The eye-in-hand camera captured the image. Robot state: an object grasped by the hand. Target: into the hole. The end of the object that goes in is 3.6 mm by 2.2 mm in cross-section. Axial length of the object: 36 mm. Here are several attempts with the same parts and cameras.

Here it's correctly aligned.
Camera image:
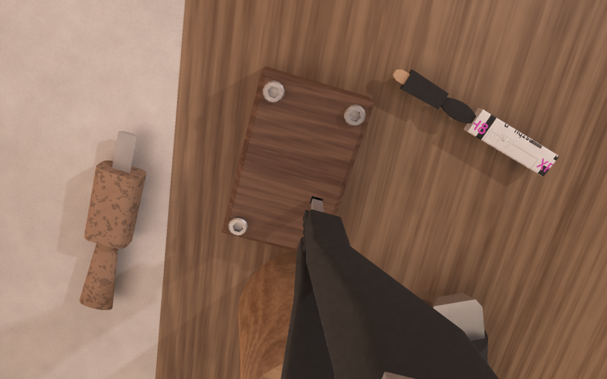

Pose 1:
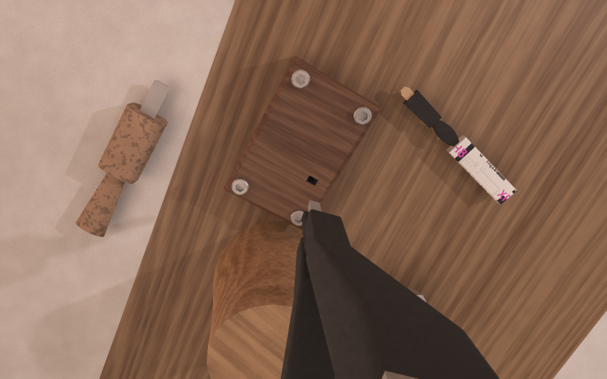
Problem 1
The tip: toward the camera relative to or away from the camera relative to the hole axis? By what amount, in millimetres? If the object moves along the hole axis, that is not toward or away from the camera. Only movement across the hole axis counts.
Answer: away, 0.1 mm

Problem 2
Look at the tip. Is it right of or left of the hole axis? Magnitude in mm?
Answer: 0.0 mm

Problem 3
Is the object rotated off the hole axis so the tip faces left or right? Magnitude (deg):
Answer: left, 2°

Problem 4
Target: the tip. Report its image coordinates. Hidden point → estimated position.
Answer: (313, 204)
